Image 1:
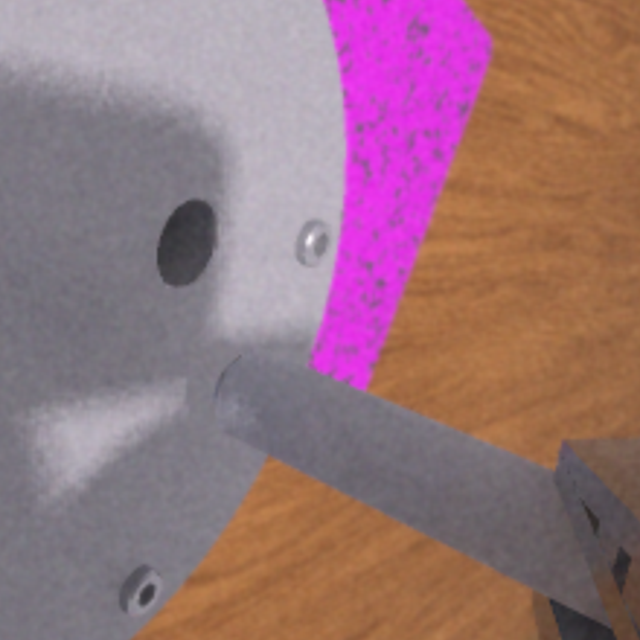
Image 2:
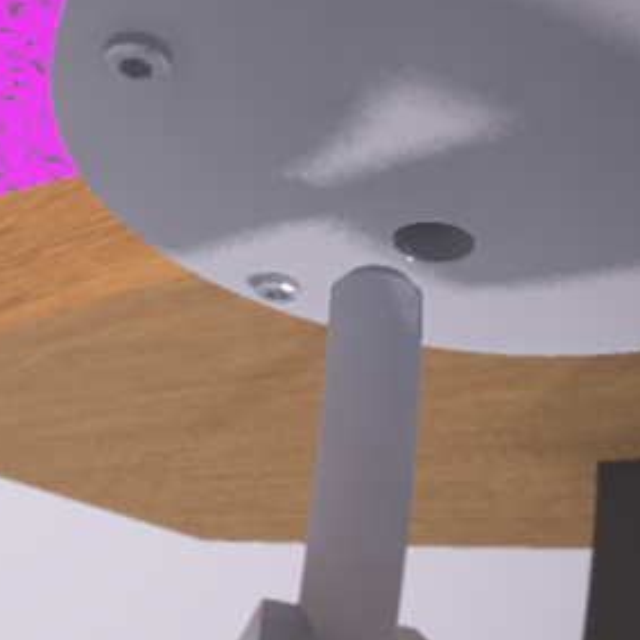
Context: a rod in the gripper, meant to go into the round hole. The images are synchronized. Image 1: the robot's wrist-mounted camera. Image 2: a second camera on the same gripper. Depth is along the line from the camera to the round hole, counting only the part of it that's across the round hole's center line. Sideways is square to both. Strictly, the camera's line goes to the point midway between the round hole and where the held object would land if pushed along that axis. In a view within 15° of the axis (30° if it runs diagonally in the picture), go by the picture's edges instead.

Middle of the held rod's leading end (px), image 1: (233, 385)
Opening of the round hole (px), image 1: (189, 244)
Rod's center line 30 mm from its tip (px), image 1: (497, 507)
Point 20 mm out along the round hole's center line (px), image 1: (342, 297)
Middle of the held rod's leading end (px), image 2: (377, 278)
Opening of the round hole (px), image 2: (433, 244)
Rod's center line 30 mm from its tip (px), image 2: (353, 571)
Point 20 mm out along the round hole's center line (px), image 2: (425, 406)
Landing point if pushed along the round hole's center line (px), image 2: (380, 191)
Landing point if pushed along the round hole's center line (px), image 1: (161, 353)
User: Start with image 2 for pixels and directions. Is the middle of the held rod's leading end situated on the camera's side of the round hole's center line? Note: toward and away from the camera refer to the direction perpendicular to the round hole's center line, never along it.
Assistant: Yes
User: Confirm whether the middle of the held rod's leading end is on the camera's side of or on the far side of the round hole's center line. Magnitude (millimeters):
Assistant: Camera's side, 11.2 mm
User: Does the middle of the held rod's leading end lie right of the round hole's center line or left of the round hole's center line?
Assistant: Left
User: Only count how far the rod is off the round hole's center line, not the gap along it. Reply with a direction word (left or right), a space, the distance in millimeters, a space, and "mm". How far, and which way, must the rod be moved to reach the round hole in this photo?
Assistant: right 6.2 mm
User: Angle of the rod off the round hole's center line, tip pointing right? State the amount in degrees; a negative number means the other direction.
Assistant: -1.1
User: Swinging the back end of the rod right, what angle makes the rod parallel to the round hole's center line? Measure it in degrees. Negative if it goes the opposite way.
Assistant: -1.1
